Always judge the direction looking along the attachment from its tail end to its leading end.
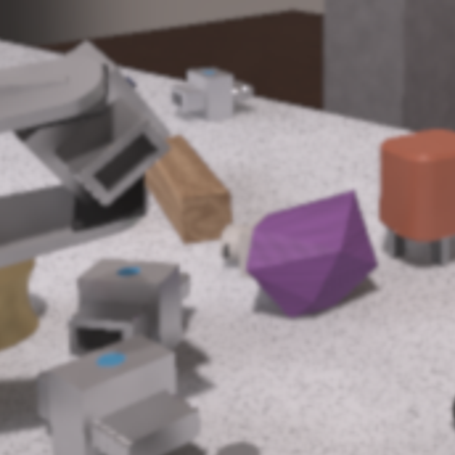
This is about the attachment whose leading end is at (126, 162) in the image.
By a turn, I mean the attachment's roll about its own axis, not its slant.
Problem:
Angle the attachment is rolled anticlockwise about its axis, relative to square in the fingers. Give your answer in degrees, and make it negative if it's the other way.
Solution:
-16
